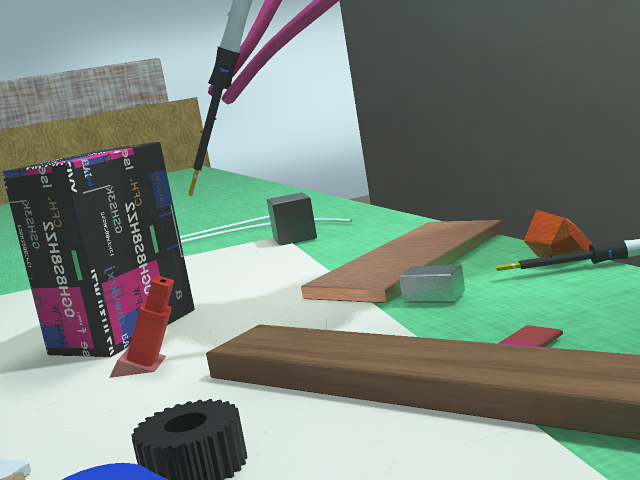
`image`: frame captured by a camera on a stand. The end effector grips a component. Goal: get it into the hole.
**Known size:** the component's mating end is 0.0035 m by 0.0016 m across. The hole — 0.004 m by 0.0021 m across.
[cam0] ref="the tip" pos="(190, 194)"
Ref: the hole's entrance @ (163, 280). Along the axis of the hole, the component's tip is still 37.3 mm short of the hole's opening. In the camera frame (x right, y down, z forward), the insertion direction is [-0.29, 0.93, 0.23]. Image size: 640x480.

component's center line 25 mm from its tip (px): (205, 136)
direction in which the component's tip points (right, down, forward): [-0.29, 0.93, 0.23]
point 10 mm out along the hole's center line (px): (169, 258)
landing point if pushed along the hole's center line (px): (167, 278)
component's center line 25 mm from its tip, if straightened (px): (205, 136)
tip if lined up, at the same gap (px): (185, 196)

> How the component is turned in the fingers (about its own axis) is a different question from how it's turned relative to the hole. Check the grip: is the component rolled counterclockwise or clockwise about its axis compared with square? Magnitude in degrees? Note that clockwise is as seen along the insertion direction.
Can't tell exactly from this view: somewhere between 59 degrees clockwise and 6 degrees clockwise. I'd look again from closer, or from another side.

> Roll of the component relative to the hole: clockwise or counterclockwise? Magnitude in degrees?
Hard to tell from this view: somewhere between 27 degrees clockwise and 26 degrees counterclockwise. A closer look or another angle would help.

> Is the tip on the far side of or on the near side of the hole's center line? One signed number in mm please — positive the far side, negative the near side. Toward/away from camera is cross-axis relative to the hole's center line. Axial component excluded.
4.5

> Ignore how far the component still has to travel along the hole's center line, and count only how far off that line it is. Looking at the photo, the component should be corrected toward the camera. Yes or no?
Yes

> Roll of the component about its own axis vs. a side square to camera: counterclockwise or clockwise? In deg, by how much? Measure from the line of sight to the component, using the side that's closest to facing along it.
Unclear from this view: somewhere between 23 degrees clockwise and 30 degrees counterclockwise. I'd look again from closer, or from another side.

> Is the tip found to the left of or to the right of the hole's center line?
right
